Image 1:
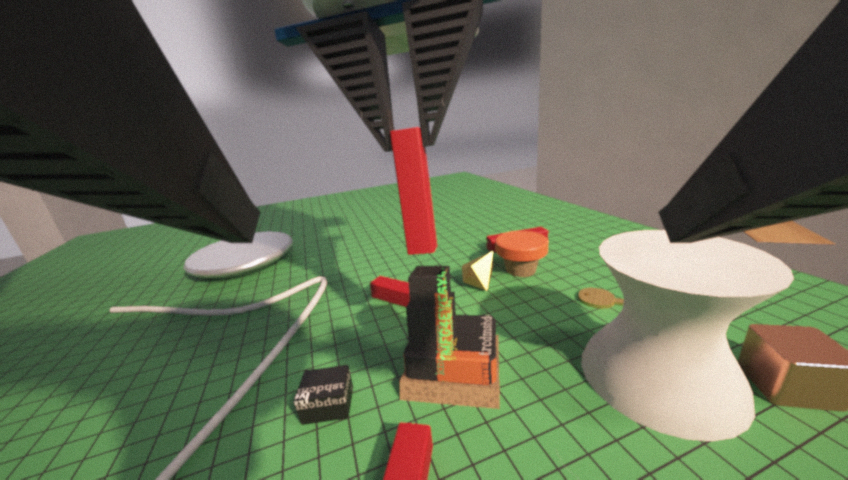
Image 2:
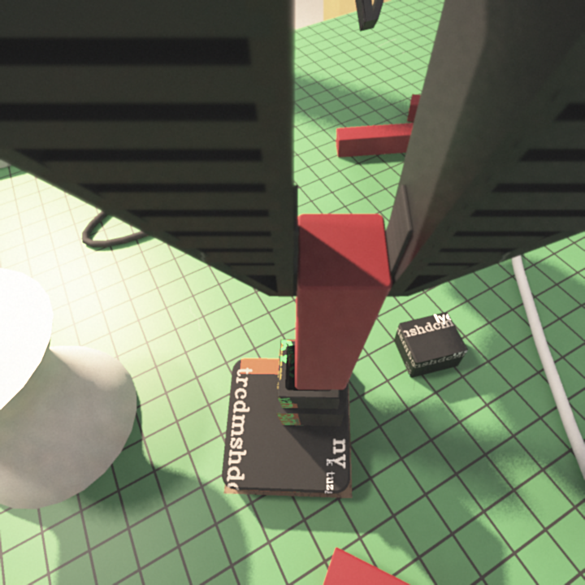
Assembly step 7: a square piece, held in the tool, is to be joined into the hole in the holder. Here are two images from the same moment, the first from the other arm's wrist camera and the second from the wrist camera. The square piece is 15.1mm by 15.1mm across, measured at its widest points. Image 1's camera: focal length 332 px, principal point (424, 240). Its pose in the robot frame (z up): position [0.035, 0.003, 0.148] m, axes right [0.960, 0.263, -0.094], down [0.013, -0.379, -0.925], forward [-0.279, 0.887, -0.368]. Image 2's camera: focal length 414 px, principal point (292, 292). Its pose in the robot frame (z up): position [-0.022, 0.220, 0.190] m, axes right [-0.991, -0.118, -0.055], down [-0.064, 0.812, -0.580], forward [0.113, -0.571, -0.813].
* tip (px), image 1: (422, 250)
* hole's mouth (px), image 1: (429, 270)
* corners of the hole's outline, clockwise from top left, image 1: (419, 266), (445, 266), (441, 275), (412, 275)
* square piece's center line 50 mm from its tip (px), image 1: (410, 159)
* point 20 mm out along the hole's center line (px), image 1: (427, 235)
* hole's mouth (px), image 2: (309, 367)
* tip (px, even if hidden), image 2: (319, 365)
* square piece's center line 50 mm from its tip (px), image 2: (334, 289)
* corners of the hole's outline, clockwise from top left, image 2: (286, 345), (332, 345), (332, 391), (284, 390)
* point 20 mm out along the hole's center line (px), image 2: (307, 348)
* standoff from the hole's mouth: 11 mm
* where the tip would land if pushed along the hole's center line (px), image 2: (320, 375)
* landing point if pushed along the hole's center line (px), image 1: (424, 269)
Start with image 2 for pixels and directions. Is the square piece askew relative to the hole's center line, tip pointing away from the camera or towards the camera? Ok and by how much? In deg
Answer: towards, 1 degree
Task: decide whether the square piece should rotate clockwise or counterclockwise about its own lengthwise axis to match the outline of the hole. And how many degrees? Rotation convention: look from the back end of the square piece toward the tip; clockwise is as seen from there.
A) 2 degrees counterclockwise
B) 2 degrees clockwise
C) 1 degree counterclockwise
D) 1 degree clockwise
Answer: B
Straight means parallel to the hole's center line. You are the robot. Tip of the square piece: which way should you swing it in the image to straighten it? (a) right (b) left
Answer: a
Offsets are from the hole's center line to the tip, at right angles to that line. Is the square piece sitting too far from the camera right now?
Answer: No
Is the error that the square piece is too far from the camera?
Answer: No
